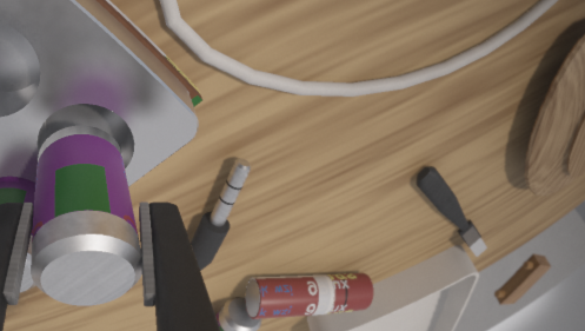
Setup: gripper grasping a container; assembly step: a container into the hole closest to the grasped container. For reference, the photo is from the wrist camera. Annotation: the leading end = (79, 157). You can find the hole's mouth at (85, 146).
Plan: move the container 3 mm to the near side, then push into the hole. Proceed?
Not yet. Tilt the container's tail end 6 degrees left, pivoting on its leading end. Then make that move, and slide it straight in.
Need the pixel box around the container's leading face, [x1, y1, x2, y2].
[45, 128, 113, 183]
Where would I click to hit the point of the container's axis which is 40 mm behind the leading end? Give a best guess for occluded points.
(87, 278)
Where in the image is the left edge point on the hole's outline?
(37, 141)
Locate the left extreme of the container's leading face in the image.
(45, 155)
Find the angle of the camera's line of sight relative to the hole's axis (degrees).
35 degrees
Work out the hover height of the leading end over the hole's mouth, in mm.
1 mm
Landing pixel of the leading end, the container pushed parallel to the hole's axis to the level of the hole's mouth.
(80, 154)
